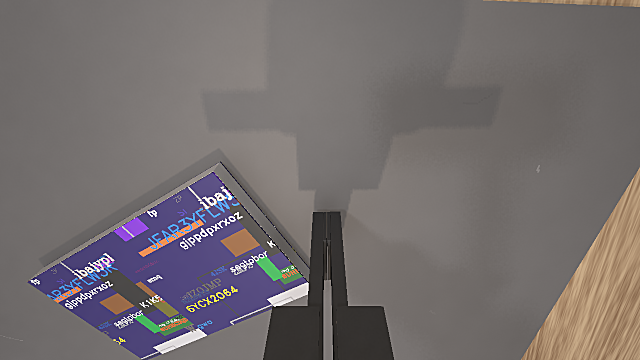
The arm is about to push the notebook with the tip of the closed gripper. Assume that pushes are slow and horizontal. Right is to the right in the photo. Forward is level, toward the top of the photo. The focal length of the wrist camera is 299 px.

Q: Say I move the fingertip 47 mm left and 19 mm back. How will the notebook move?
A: It slides along with almost no turn.

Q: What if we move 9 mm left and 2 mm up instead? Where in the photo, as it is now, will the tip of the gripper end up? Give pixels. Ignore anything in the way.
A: (308, 234)
